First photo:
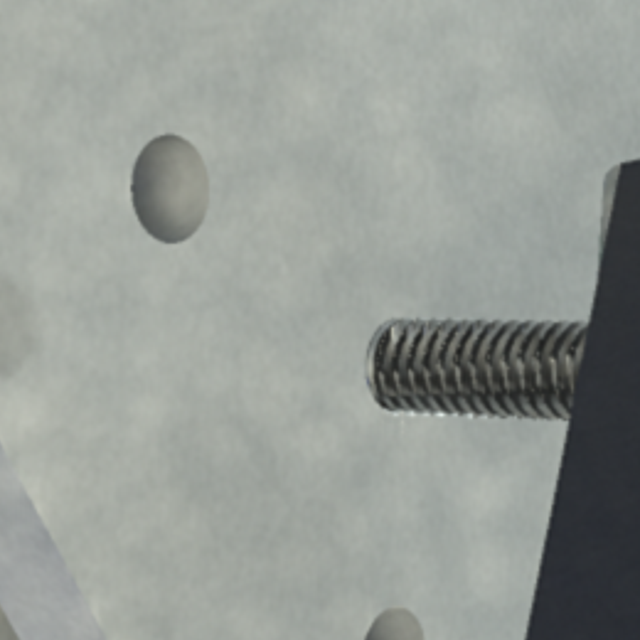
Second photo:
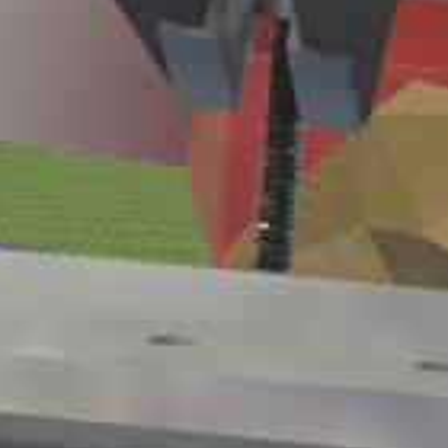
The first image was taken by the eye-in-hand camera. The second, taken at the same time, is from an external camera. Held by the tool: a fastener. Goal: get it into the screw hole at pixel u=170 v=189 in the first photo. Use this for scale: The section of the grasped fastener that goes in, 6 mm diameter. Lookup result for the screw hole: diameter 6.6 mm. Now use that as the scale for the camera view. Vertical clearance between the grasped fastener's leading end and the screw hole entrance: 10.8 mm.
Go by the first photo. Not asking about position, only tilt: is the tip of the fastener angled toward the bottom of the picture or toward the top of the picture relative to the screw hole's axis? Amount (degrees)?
Up, 1 degree

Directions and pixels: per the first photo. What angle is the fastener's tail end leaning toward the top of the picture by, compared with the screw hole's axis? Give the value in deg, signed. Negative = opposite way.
-1

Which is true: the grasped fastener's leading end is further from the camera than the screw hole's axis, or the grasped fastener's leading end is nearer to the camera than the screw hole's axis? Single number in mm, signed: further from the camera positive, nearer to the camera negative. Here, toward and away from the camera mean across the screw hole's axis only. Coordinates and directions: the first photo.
8

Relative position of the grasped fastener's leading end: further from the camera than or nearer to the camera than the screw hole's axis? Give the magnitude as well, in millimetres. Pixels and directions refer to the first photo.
Further, 8 mm

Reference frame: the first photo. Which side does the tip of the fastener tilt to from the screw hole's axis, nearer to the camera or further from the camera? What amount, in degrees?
0 degrees

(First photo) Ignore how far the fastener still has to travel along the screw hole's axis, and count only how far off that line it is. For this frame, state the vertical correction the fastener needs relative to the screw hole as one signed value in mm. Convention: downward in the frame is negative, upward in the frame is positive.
+11 mm

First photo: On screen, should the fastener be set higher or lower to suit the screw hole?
higher
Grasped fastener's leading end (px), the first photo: [393, 365]
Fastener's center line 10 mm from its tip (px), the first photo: [525, 369]
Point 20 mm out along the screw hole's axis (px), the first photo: [428, 180]
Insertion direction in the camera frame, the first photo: [-0.84, 0.01, 0.54]
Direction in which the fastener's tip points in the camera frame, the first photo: [-0.84, 0.00, 0.54]
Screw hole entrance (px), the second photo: [170, 341]
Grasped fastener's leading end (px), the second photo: [272, 271]
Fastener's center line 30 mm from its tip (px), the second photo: [289, 52]
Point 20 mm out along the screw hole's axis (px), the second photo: [180, 195]
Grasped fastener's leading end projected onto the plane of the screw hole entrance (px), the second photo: [267, 349]
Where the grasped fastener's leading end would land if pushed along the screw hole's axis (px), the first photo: [262, 363]
